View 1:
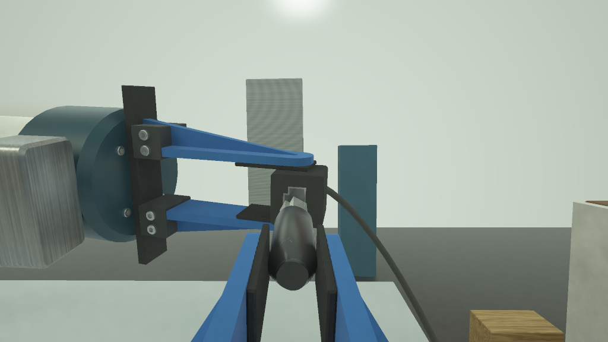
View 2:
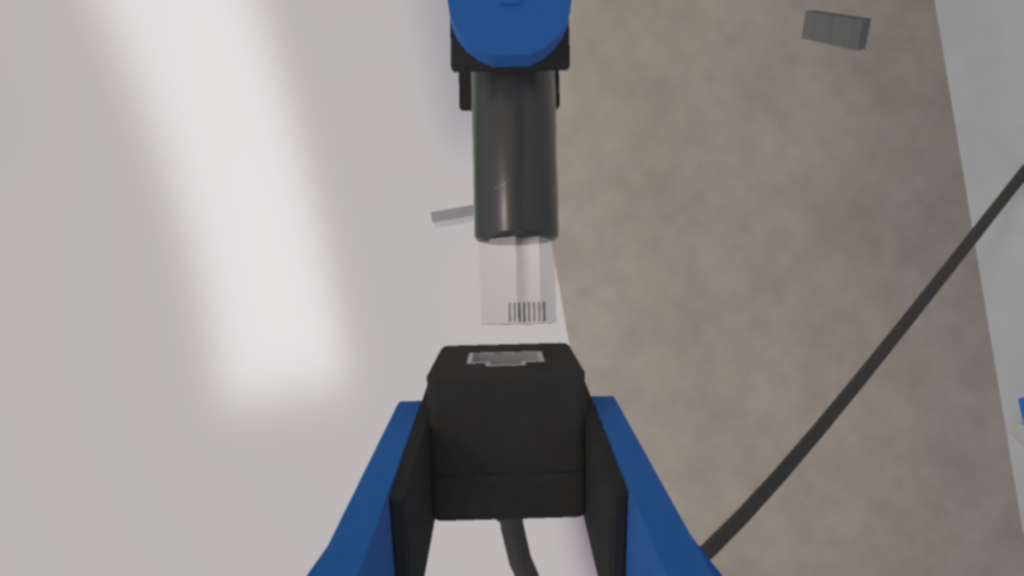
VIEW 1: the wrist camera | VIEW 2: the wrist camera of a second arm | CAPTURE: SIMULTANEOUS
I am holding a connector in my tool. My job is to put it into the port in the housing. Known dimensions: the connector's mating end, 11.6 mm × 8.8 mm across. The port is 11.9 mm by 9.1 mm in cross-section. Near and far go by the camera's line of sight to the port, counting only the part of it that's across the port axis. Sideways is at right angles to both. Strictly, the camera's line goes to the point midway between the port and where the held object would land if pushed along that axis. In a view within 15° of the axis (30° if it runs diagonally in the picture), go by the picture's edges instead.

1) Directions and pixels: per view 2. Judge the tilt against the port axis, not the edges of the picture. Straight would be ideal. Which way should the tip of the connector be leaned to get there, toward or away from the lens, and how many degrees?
Away from the lens, 9°
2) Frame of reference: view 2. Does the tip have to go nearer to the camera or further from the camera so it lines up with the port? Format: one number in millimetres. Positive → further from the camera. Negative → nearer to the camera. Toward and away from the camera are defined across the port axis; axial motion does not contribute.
0
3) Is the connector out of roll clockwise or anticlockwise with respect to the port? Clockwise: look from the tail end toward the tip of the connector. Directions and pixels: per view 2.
clockwise
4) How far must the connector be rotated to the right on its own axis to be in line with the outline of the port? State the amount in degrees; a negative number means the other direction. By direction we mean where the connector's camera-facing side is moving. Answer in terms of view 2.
28
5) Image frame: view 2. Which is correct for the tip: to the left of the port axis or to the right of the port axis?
right
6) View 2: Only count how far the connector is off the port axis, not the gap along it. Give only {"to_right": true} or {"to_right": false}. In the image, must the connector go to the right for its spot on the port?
{"to_right": false}
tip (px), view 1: (293, 210)
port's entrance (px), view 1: (296, 201)
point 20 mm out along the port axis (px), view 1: (288, 215)
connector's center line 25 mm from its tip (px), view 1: (293, 232)
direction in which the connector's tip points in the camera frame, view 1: [-0.02, -0.24, 0.97]
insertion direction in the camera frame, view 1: [0.14, -0.23, 0.96]
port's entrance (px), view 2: (505, 357)
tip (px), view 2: (518, 324)
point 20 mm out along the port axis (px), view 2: (502, 244)
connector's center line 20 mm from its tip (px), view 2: (516, 212)
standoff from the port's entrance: 6 mm
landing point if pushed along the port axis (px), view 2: (519, 357)
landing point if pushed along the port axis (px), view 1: (295, 206)
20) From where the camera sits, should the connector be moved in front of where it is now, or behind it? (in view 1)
in front
